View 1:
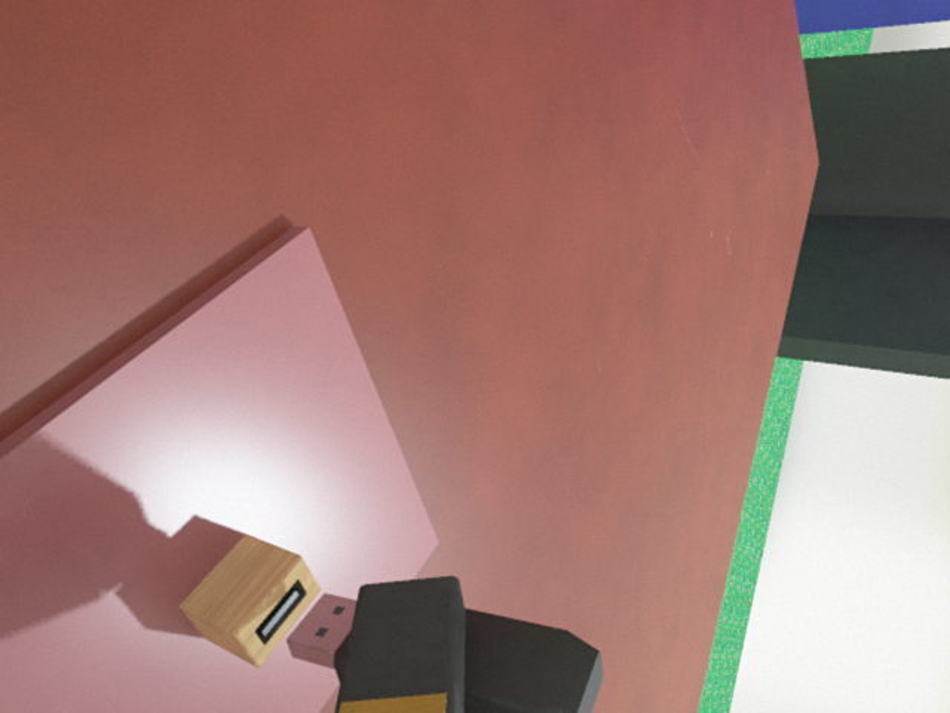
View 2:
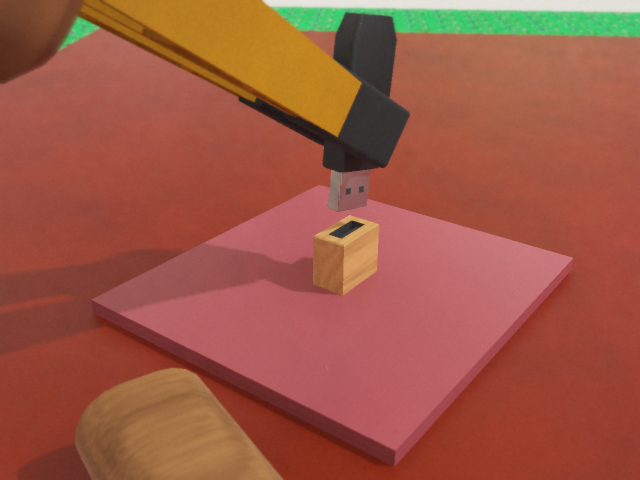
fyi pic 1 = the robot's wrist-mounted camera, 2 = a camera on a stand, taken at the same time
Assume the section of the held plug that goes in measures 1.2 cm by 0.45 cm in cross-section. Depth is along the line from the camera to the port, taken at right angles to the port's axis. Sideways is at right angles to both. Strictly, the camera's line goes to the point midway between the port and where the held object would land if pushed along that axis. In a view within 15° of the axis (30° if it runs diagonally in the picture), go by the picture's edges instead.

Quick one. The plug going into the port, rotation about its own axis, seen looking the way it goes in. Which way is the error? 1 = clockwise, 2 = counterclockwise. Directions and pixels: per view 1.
1
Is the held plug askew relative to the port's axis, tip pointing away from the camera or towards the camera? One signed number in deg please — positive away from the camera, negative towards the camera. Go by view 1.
-3
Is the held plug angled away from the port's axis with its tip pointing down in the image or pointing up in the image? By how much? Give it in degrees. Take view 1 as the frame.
Down, 8°
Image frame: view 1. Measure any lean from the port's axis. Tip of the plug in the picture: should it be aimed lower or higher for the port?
higher
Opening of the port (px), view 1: (281, 611)
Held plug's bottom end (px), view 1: (308, 624)
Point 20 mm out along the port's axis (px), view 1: (360, 649)
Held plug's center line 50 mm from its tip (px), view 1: (566, 690)
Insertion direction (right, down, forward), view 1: [-0.83, -0.14, 0.54]
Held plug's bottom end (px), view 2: (347, 207)
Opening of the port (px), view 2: (346, 229)
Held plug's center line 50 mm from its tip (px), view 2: (367, 28)
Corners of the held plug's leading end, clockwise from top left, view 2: (326, 207), (356, 202), (366, 206), (337, 212)
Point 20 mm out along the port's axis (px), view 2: (348, 165)
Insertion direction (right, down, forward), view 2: [0.00, 0.89, 0.45]
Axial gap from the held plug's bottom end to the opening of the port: 7.1 mm
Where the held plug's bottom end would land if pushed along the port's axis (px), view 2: (346, 229)
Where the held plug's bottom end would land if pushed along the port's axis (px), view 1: (281, 611)
